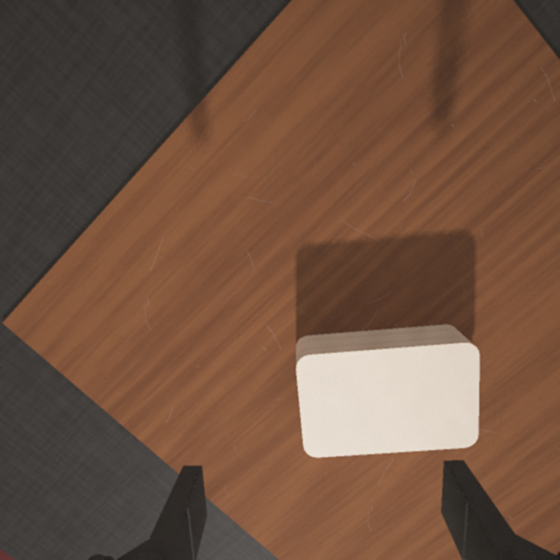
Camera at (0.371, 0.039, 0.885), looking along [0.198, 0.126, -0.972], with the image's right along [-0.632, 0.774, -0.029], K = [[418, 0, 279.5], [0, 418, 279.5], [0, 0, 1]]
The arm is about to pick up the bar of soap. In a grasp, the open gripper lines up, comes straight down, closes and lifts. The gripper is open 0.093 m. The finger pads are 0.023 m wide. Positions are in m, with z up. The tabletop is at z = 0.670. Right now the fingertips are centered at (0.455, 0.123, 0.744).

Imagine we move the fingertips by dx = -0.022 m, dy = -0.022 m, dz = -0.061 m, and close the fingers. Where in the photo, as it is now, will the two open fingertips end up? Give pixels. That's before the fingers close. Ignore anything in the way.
(219, 355) and (399, 350)

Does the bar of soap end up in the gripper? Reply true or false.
false
